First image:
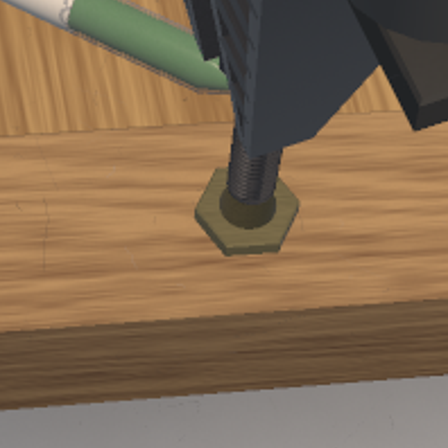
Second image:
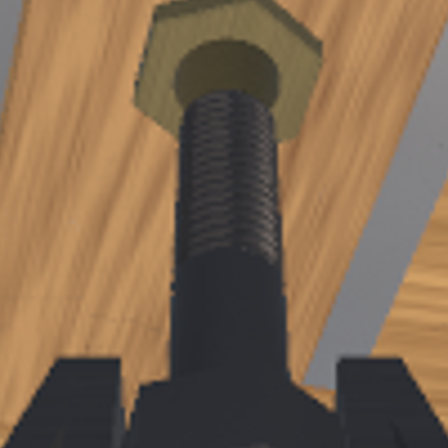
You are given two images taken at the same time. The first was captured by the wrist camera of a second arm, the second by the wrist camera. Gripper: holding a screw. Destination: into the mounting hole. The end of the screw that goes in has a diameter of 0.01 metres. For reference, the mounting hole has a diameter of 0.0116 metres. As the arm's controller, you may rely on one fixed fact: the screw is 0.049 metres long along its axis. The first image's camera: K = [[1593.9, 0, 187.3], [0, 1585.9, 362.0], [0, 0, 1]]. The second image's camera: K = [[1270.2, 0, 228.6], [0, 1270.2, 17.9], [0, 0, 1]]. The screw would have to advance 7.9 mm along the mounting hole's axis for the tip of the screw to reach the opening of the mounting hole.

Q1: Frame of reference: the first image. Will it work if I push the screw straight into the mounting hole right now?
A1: Yes. It's lined up and straight, so slide it straight in.
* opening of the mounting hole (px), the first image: (247, 204)
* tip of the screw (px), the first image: (251, 184)
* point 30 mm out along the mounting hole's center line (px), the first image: (260, 121)
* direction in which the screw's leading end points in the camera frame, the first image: [-0.05, 0.41, 0.91]
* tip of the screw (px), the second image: (227, 127)
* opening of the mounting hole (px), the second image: (227, 84)
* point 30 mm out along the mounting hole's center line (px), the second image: (226, 275)
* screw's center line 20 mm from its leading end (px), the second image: (228, 259)
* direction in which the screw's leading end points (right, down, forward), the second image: [0.00, -0.51, 0.86]
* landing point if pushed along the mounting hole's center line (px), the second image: (227, 84)
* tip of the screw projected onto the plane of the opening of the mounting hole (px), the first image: (247, 204)
